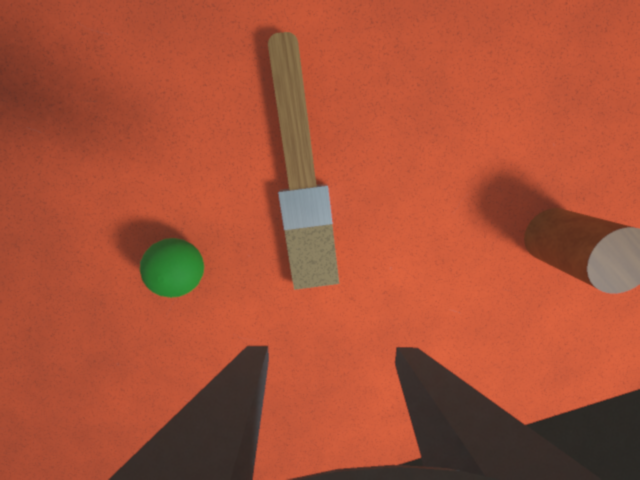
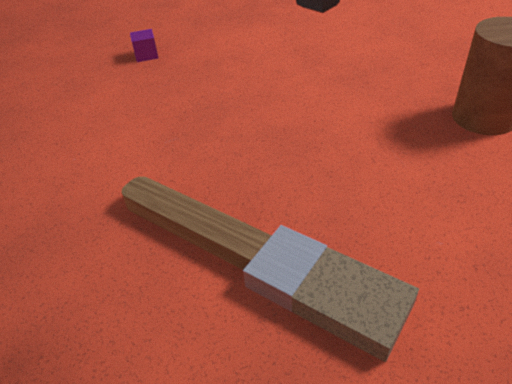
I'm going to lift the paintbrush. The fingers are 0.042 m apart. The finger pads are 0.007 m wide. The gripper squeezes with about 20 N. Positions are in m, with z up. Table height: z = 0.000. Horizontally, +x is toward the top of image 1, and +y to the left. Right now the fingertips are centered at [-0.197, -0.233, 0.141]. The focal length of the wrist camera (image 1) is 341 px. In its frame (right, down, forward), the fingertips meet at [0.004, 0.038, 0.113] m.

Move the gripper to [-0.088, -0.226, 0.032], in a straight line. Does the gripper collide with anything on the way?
No

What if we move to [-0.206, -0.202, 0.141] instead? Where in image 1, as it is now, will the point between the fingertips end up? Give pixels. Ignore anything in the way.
[241, 379]

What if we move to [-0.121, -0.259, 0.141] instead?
[430, 108]

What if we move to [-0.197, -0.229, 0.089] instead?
[316, 289]

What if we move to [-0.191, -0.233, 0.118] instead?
[328, 307]
